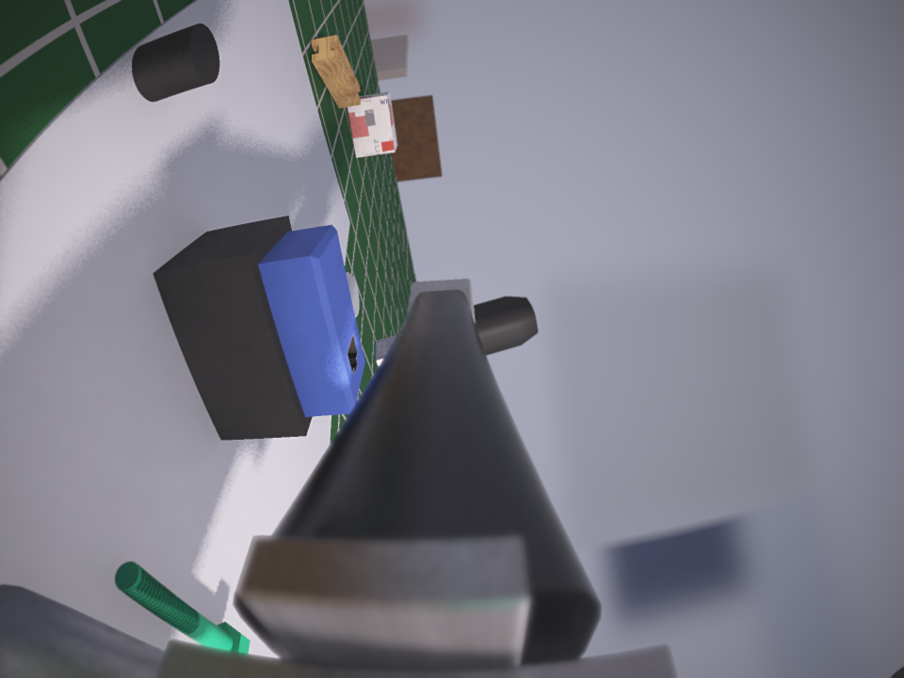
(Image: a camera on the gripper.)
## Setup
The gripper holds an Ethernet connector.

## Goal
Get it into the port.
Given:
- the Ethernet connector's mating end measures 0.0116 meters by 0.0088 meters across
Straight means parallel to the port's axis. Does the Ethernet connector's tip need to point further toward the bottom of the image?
No
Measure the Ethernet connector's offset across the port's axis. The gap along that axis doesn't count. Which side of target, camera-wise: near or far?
Near.
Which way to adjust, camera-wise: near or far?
Far.
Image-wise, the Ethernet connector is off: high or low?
Low
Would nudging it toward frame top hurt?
No
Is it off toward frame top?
No
